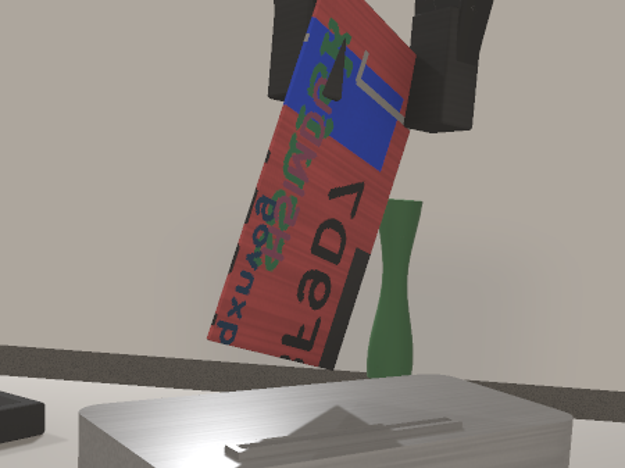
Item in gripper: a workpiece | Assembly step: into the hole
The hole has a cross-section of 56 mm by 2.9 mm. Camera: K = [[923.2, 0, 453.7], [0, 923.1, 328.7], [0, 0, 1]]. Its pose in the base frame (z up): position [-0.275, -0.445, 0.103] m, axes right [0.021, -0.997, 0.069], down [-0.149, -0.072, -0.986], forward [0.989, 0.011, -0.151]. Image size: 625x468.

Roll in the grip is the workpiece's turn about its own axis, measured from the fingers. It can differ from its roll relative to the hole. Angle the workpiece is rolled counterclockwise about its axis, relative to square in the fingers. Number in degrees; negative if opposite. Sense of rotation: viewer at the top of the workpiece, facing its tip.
25.7

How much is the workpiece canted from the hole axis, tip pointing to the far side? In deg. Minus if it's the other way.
-9.3

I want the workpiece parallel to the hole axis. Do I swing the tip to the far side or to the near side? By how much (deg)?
9.3 deg to the far side

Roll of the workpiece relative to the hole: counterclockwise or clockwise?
counterclockwise

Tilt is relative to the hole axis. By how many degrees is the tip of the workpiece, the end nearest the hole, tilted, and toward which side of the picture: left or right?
15.0° to the left

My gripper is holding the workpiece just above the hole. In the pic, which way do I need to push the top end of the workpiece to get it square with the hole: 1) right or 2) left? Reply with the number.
2

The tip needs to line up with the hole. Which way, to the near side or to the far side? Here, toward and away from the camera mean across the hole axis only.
near side

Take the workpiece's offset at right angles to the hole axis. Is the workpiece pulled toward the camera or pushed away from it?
pushed

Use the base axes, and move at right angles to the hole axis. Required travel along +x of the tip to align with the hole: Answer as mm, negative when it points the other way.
-15.9

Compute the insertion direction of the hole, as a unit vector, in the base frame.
[0.00, 0.00, -1.00]

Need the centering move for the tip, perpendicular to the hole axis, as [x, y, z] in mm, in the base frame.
[-15.9, -21.2, 0.0]

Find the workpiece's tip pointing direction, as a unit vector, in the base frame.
[-0.19, 0.23, -0.95]

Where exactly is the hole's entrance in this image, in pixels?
[353, 431]

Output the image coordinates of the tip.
[276, 357]

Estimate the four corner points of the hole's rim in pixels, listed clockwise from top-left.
[235, 445], [445, 417], [453, 420], [242, 448]

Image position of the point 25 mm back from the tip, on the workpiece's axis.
[308, 258]

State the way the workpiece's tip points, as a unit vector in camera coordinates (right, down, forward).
[-0.30, 0.95, -0.05]

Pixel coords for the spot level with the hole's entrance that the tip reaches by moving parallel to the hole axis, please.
[274, 408]

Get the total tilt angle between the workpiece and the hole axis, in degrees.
17.5
